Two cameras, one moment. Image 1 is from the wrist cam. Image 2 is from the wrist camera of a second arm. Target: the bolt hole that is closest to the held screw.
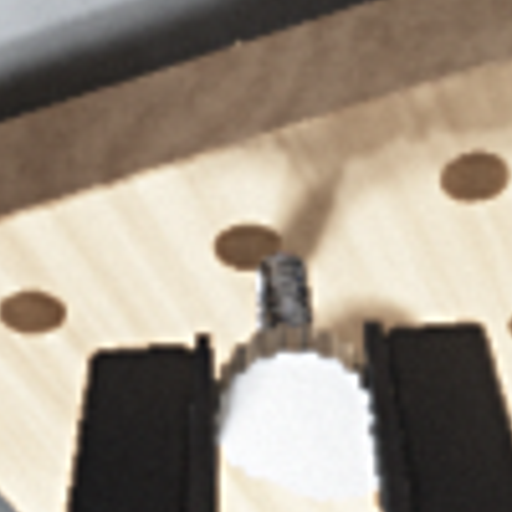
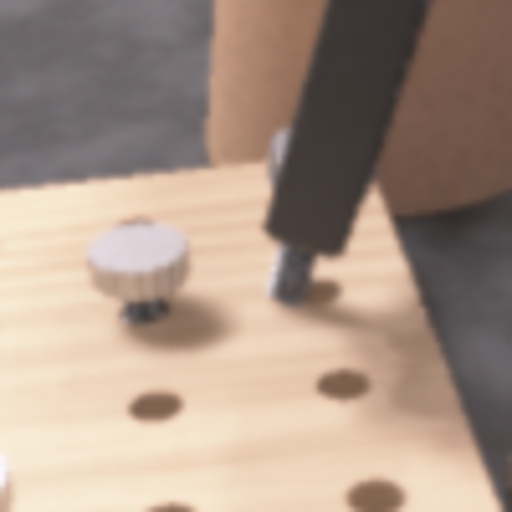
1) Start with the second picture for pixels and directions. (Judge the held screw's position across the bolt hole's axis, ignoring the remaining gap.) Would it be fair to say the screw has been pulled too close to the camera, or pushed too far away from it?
pulled

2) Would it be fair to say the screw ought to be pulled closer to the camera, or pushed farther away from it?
pushed

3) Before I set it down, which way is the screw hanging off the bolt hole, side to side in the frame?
Left

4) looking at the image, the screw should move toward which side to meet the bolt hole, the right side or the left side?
the right side

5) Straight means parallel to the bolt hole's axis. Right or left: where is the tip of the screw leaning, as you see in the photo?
left

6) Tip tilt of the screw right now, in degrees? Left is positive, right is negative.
+15.2°
